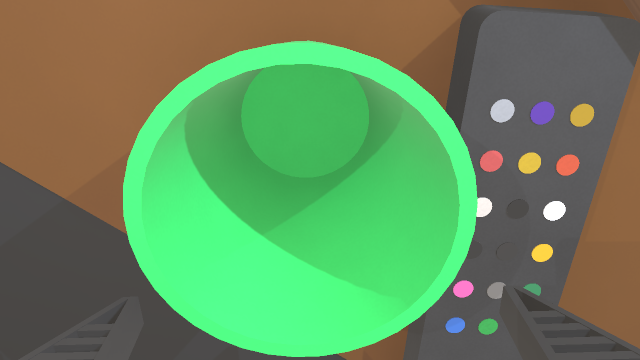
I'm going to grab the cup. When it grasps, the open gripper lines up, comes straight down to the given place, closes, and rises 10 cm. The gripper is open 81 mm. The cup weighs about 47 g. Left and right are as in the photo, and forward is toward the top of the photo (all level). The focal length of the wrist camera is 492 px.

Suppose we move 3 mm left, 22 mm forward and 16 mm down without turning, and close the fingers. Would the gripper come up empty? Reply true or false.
false

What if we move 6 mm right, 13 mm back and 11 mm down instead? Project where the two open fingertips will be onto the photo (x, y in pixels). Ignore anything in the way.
[186, 320] and [501, 311]
